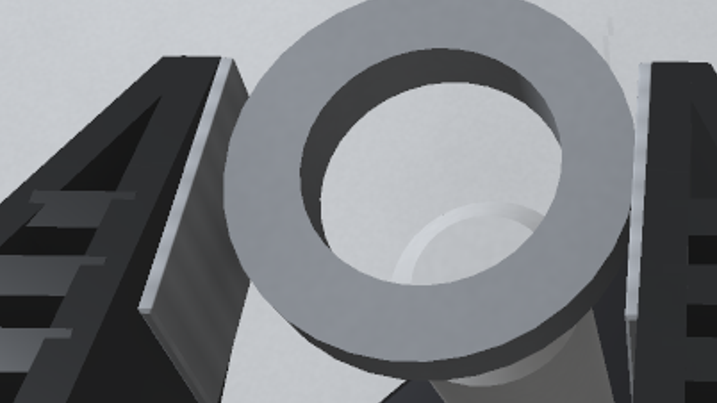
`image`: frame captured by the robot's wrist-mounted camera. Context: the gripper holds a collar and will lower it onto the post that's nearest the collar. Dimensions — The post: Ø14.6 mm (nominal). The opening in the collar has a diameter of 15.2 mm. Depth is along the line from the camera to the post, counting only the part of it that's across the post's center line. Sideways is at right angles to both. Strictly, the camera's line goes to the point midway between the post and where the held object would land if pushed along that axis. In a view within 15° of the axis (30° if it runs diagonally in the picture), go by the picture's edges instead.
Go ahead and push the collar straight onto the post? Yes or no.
Yes. It's lined up and straight, so guide it straight on.
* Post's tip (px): [483, 282]
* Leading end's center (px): [444, 191]
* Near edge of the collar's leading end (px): [522, 361]
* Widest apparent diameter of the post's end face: 146 px
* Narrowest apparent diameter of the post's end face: 133 px
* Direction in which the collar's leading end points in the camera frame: [0.00, 0.39, 0.92]
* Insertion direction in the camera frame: [0.00, 0.39, 0.92]
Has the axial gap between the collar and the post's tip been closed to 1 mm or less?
No
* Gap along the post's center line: 16.3 mm
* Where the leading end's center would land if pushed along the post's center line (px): [485, 280]
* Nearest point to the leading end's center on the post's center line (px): [442, 193]
